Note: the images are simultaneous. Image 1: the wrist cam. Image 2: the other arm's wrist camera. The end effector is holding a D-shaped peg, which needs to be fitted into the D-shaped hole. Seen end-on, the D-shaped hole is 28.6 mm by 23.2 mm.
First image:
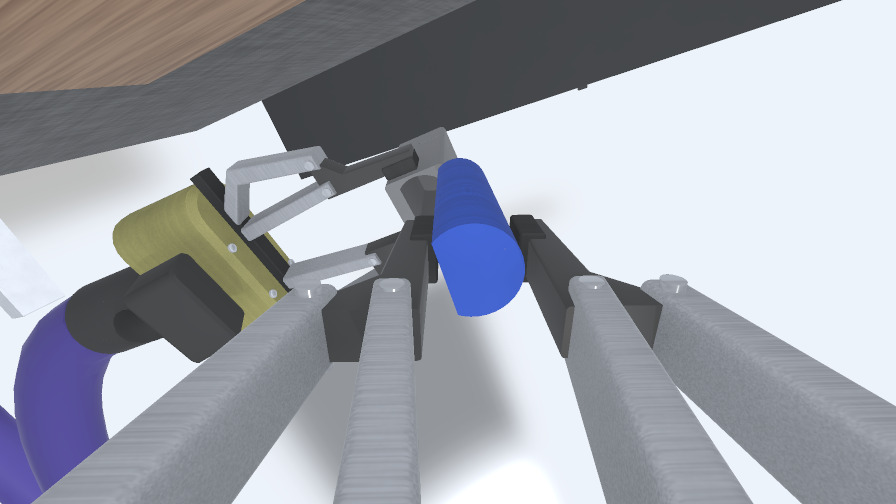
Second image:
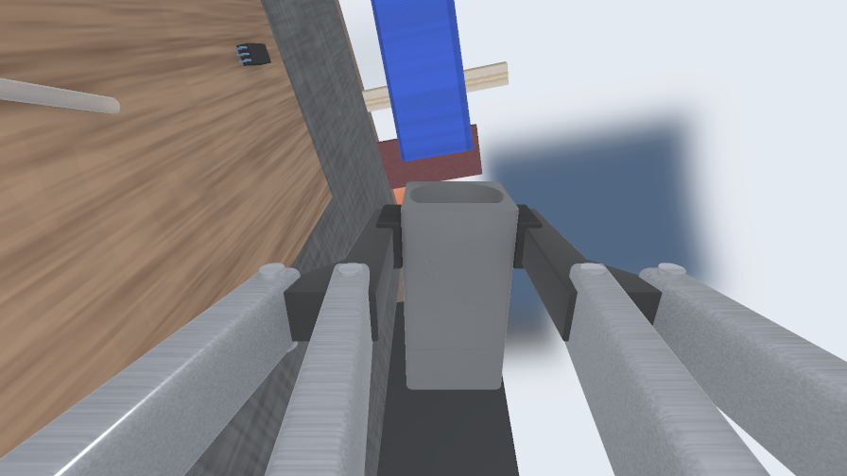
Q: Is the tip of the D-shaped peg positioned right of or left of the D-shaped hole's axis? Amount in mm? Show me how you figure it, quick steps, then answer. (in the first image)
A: Leading end at (459, 185), D-shaped hole at (425, 201)
Gap along the axis ≈ 8.5 mm
Pushed straight in, it lands at (459, 178)
Its miss has a component of 32.4 px right
Scale that way ≈ 2.03 px/mm
Offset = 32.4 / 2.03 = 16.0 mm
=> 16.0 mm right
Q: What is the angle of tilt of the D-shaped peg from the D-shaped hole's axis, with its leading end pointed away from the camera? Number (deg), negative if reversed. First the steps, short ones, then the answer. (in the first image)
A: Leading end at (459, 185)
50 mm back along its center line: (464, 218)
If it were straight, that would be at (462, 243)
The difference has a component of 23.4 px closer to the camera
At about 2.46 px/mm, that's 23.4 / 2.46 = 9.5 mm
Its tail end leans asin(9.5 / 50) = 11° that way, so its leading end points farther from the camera
=> 11
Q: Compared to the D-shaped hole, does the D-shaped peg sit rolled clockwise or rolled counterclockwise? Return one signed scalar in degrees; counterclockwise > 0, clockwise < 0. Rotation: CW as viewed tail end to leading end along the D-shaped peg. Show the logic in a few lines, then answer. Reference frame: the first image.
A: Across its leading end, its midline runs from (439, 191) to (479, 178)
Matched to the D-shaped hole, that would run from (440, 193) to (479, 176)
So it's rolled about 5° clockwise
=> -5
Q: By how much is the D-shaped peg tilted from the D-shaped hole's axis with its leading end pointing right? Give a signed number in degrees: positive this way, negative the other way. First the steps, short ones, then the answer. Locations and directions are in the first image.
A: Leading end at (459, 185)
50 mm back along its center line: (464, 218)
If it were straight, that would be at (462, 243)
The difference has a component of 0.5 px right
At about 2.85 px/mm, that's 0.5 / 2.85 = 0.2 mm
Its tail end leans asin(0.2 / 50) = 0° that way
=> 0
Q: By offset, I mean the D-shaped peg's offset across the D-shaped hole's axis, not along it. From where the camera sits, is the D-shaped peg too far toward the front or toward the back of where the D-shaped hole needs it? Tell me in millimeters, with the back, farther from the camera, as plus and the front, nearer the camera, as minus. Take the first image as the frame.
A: -13.6 mm
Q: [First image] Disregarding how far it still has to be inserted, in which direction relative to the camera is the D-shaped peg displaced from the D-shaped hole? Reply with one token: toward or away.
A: toward
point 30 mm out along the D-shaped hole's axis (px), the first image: (422, 232)
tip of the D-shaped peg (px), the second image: (437, 154)
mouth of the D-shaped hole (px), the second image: (456, 194)
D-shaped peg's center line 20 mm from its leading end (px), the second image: (427, 92)
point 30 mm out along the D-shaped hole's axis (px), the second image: (459, 86)
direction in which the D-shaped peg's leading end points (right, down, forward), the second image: [0.17, 0.94, 0.30]
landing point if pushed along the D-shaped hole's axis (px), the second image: (437, 178)
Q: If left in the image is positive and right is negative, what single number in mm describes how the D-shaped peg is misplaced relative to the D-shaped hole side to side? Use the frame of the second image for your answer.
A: +6.3 mm
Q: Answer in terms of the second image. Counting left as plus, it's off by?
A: 6.3 mm
